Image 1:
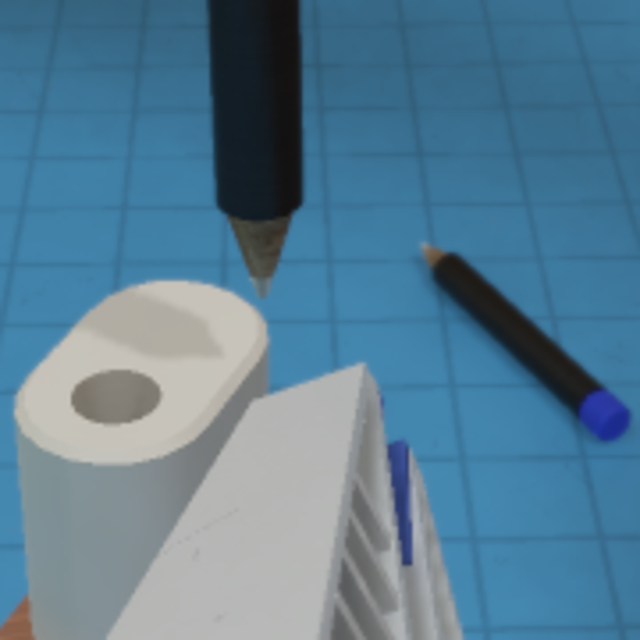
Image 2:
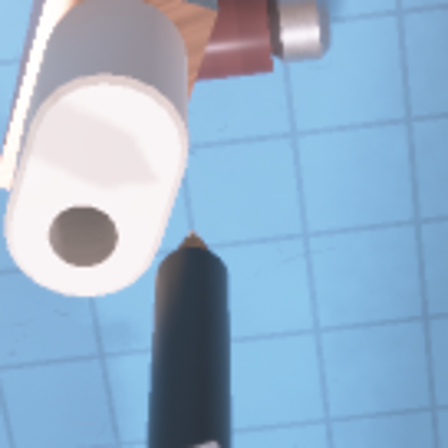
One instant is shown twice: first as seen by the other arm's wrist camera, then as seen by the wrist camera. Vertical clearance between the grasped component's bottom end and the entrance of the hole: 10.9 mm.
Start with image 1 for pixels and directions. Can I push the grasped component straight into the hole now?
Not yet. Shift the grasped component 17.3 mm left and 3.3 mm closer to the camera. Then push it straight in.
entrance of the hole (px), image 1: (116, 396)
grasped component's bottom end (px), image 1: (262, 296)
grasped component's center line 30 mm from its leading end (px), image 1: (255, 67)
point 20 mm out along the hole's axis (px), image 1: (108, 251)
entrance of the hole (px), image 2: (83, 236)
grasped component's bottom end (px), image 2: (193, 232)
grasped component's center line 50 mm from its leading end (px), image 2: (189, 432)
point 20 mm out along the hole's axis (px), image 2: (76, 303)
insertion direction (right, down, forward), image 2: [0.00, -0.46, 0.89]
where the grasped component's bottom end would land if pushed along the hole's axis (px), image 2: (192, 198)
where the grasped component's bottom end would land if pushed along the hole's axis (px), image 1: (263, 373)
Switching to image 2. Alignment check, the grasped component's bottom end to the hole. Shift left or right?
left
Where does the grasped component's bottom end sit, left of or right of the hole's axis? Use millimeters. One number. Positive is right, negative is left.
16.1
